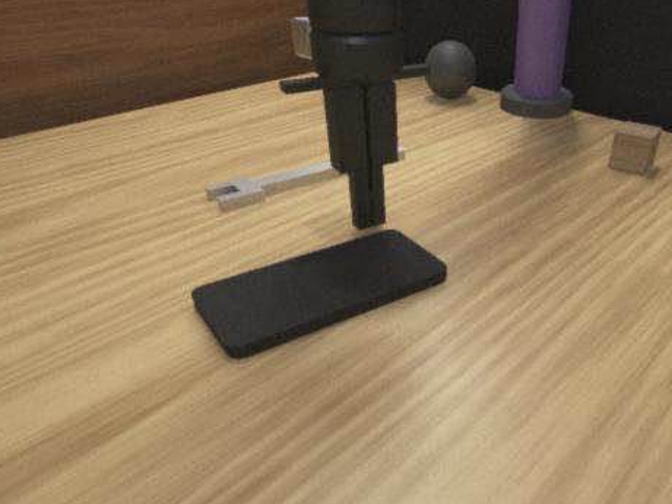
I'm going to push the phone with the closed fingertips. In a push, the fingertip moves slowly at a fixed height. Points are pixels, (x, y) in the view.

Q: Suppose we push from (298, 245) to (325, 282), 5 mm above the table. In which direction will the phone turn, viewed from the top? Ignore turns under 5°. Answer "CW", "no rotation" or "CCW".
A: no rotation
